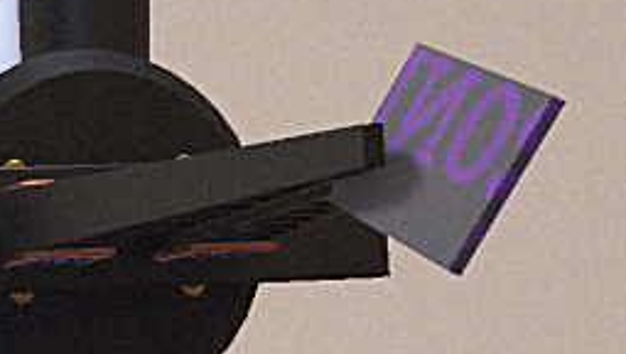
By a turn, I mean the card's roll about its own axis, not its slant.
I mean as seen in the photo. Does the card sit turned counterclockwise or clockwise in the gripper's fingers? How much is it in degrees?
clockwise, 24.6°
